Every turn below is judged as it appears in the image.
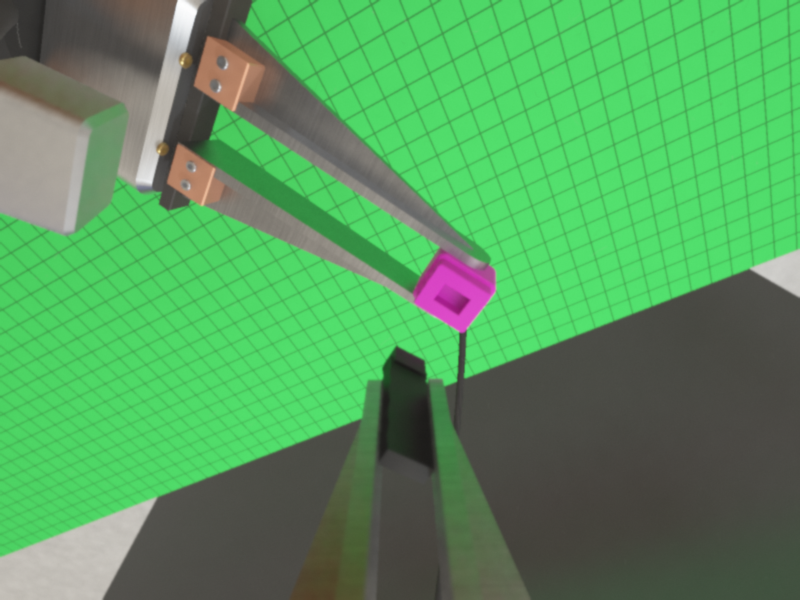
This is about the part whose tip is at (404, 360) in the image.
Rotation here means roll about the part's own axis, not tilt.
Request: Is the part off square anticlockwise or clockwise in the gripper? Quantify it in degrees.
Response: 31.4° clockwise
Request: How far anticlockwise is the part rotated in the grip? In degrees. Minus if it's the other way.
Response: -31.4
